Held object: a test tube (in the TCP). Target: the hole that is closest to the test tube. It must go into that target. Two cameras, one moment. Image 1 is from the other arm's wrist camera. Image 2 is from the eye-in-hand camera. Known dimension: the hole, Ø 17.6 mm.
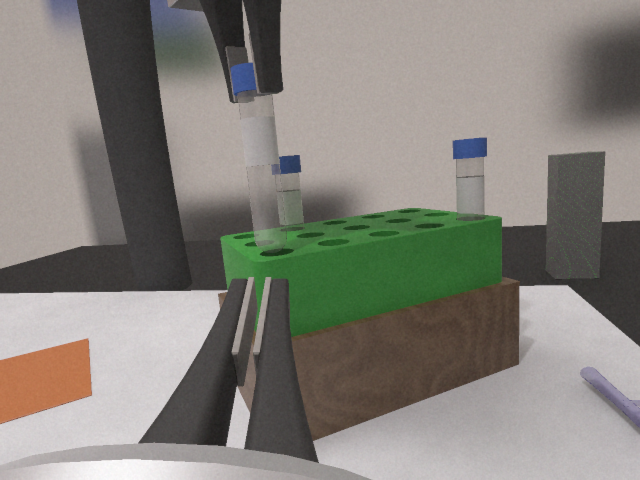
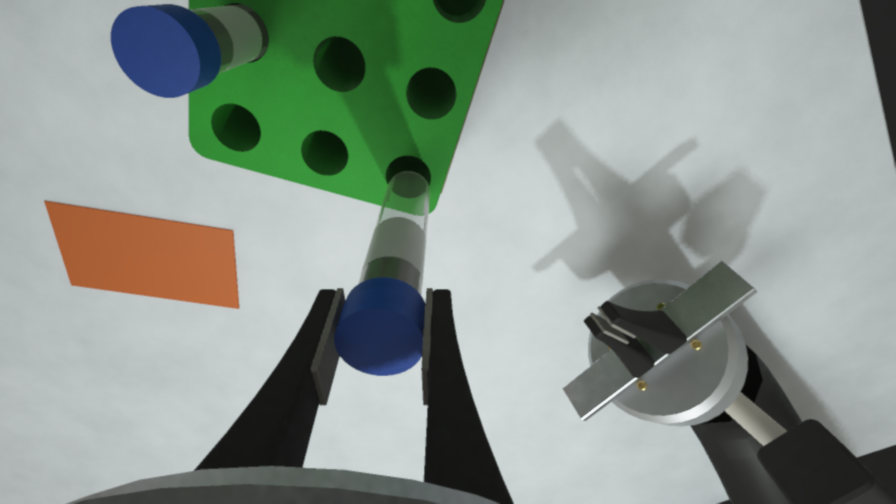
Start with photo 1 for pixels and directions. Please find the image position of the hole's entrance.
(276, 252)
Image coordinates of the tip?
(272, 252)
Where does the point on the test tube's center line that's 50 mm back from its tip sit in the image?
(261, 151)
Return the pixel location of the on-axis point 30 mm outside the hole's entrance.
(270, 193)
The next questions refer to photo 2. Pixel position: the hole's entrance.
(408, 177)
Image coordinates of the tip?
(410, 184)
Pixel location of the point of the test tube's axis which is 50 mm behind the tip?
(397, 252)
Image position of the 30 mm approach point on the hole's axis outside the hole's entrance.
(401, 211)
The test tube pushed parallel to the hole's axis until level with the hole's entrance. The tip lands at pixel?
(410, 184)
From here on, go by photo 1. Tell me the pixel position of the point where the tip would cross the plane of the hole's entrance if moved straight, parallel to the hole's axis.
(272, 253)
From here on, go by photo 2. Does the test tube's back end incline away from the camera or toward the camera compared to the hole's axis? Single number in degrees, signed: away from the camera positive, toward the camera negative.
0
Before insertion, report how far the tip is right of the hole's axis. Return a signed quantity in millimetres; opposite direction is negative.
1
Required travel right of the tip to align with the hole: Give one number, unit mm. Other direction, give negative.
-1
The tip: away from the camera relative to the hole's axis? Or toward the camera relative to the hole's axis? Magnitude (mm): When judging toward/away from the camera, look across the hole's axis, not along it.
away, 3 mm
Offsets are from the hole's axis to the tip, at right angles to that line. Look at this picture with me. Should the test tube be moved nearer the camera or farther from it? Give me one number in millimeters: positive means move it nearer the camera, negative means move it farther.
+3 mm
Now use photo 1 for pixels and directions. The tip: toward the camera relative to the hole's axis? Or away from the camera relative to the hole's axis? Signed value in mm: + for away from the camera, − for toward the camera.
-2
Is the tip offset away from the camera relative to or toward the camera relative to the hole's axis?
toward
